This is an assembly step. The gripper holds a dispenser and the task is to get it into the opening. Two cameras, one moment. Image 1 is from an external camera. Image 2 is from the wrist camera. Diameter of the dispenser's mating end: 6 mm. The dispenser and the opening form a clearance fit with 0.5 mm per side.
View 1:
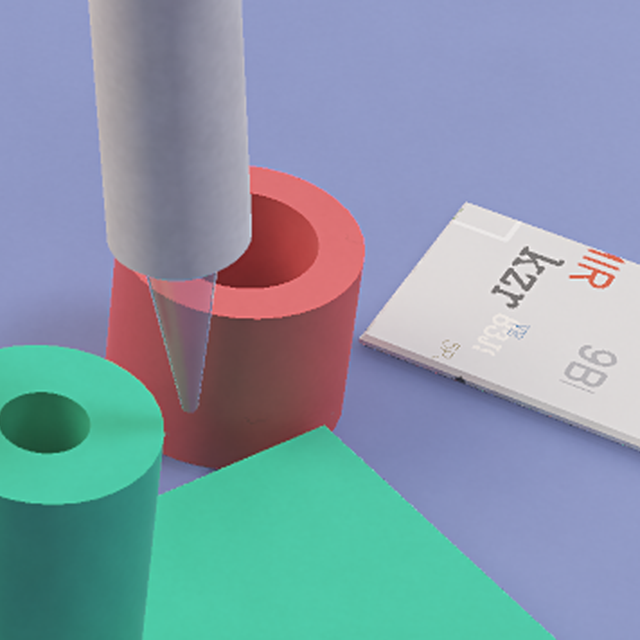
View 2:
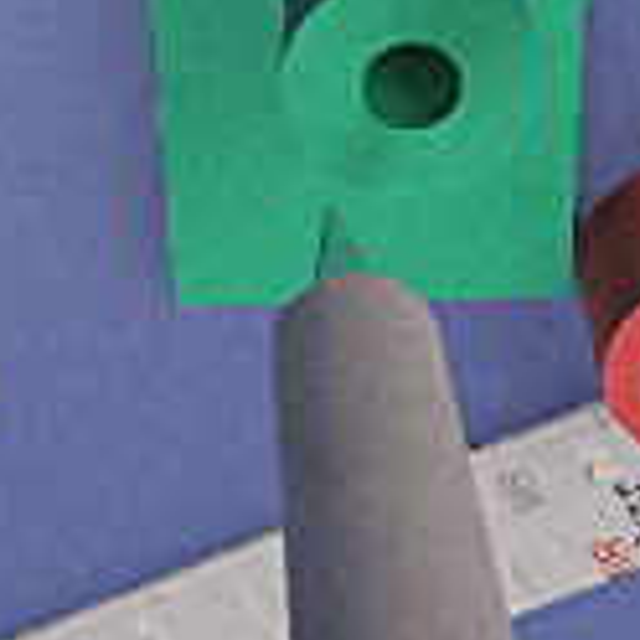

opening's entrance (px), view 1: (44, 422)
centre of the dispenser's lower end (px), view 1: (189, 407)
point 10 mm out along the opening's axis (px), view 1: (52, 321)
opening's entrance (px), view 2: (411, 86)
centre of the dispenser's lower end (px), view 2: (332, 214)
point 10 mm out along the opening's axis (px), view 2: (419, 167)
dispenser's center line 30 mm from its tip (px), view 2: (375, 484)
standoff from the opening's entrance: 1.7 mm
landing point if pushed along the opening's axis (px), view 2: (332, 200)
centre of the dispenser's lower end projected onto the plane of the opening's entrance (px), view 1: (188, 424)

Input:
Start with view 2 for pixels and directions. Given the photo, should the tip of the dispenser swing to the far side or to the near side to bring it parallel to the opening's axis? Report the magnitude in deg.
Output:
near side, 6 deg

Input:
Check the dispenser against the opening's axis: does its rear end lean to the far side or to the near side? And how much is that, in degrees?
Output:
near side, 6 deg

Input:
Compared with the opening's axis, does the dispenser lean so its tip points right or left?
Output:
left

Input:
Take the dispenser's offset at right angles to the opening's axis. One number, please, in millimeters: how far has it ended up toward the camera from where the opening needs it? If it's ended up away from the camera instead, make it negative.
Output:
-9.1 mm
